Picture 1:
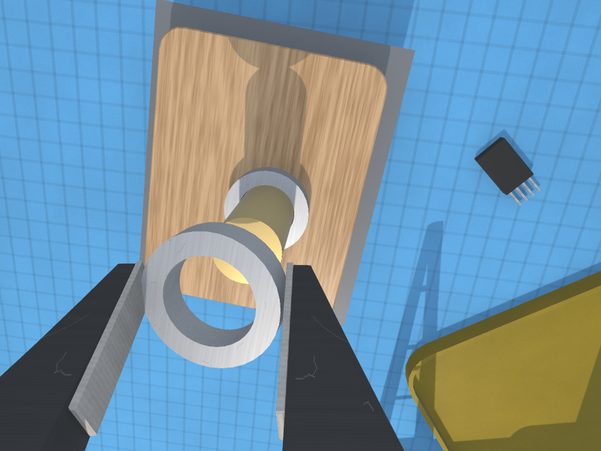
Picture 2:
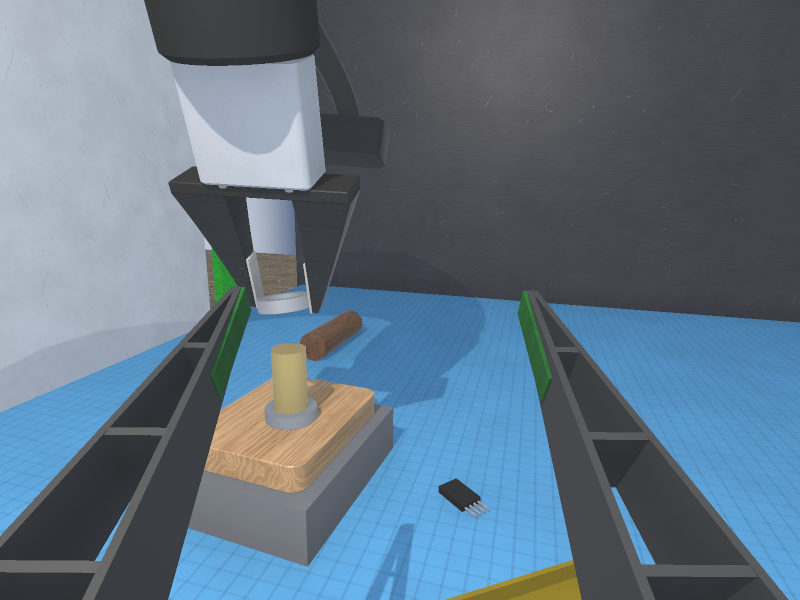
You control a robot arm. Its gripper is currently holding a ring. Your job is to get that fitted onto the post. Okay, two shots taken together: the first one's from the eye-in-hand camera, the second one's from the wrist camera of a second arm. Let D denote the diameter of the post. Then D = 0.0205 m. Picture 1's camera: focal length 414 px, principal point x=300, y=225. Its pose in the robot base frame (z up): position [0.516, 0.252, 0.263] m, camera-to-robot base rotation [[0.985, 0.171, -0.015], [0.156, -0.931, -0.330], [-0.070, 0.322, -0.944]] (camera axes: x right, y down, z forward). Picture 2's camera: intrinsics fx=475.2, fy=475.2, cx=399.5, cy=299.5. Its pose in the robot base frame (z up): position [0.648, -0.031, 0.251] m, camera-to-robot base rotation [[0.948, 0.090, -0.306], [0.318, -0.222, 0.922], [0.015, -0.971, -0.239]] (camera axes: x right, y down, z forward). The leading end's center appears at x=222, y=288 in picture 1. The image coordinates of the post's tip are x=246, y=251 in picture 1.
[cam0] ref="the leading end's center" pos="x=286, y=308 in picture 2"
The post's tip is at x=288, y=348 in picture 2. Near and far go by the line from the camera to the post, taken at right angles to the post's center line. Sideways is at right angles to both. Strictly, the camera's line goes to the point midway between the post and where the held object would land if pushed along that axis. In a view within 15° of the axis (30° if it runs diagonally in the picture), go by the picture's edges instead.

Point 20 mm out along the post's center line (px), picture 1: x=230, y=283
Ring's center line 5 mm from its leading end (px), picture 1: x=213, y=297
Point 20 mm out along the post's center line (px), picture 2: x=287, y=316
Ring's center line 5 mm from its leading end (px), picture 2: x=284, y=300
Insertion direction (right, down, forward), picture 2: [-0.02, 0.97, 0.24]
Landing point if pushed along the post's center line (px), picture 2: x=287, y=347
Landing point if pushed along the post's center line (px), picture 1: x=243, y=248

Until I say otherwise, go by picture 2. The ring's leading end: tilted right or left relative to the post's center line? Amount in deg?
Right, 6 deg

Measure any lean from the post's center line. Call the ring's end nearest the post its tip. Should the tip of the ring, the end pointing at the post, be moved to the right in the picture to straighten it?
No

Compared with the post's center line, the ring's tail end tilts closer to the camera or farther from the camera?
Farther

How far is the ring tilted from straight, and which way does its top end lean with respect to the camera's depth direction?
6 degrees, top end away from the camera

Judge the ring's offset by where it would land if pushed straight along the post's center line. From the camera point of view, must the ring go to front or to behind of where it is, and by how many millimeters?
To front, 1 mm
